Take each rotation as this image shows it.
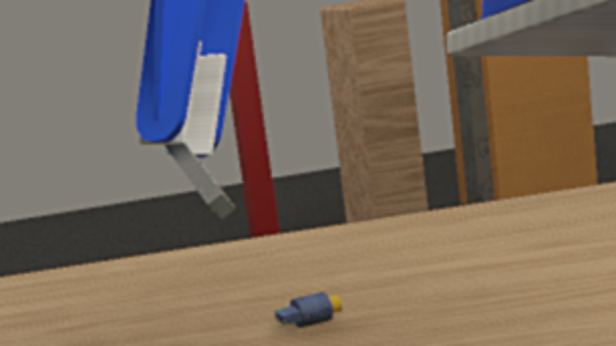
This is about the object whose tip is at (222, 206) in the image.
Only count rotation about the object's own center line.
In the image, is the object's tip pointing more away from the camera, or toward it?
toward
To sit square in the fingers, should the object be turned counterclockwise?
yes
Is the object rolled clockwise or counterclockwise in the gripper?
clockwise
